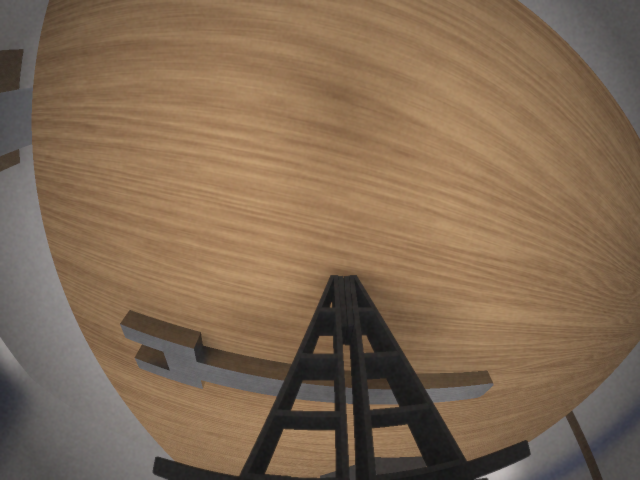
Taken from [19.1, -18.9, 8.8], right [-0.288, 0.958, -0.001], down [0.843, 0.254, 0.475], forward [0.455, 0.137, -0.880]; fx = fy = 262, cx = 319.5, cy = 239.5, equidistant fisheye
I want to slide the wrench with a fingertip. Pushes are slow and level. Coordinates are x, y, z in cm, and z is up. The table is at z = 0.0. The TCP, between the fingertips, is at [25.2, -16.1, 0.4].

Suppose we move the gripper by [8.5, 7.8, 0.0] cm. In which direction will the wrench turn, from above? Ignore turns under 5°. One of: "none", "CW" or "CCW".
CW
